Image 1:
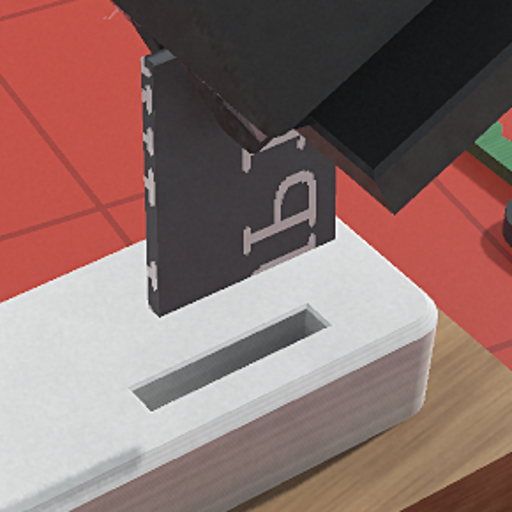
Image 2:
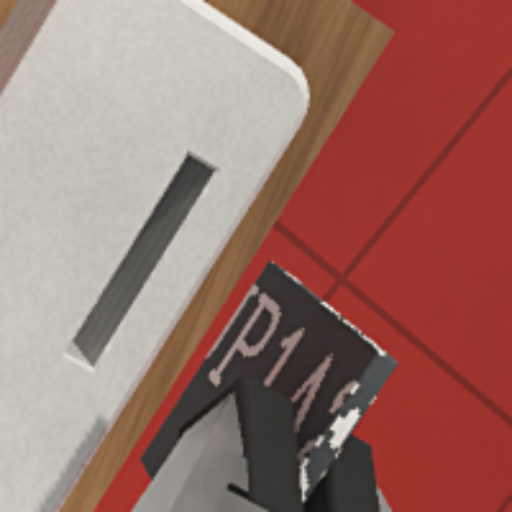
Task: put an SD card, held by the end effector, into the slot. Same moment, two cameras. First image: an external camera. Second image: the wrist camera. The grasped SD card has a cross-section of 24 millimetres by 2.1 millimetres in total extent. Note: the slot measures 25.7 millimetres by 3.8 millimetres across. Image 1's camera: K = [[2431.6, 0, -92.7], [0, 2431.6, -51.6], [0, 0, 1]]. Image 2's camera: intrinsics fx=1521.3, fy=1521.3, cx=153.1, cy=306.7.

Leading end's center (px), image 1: (243, 274)
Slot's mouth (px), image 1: (231, 356)
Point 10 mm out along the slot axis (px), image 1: (237, 292)
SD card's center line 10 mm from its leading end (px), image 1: (242, 199)
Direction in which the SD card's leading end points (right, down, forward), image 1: [0.07, 0.87, 0.48]
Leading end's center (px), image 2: (211, 364)
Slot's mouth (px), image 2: (141, 263)
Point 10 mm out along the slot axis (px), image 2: (169, 290)
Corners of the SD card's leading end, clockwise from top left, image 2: (269, 259), (285, 270), (156, 467), (139, 458)
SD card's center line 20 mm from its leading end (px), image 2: (266, 431)
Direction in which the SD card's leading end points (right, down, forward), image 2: [-0.20, -0.26, 0.95]
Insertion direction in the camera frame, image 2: [-0.30, -0.31, 0.90]
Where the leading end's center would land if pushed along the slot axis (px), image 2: (157, 309)
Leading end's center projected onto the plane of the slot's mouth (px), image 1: (231, 392)
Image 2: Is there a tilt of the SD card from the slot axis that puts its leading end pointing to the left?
No
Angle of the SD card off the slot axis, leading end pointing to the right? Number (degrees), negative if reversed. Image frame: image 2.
6
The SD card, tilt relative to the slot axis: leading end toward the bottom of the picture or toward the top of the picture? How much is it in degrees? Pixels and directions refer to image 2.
Down, 4°
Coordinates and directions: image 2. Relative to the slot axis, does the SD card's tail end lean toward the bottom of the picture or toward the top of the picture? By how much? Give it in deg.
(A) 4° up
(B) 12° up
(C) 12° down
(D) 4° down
A
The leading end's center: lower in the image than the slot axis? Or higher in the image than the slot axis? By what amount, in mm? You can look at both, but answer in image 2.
Lower, 5.5 mm
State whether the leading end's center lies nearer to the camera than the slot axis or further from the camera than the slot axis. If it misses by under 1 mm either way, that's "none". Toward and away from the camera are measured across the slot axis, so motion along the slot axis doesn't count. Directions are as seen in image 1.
Nearer
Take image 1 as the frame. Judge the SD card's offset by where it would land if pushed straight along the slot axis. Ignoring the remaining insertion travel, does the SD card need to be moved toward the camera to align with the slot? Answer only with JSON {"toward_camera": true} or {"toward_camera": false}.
{"toward_camera": false}
